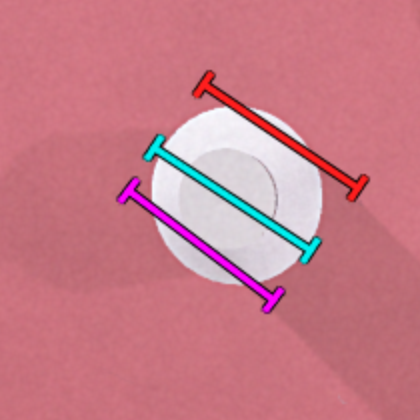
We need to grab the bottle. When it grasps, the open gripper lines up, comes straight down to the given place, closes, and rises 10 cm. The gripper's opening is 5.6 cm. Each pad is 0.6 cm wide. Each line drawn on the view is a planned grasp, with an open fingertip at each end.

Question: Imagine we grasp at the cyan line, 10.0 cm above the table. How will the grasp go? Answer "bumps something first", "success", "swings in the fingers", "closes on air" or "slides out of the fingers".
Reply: success
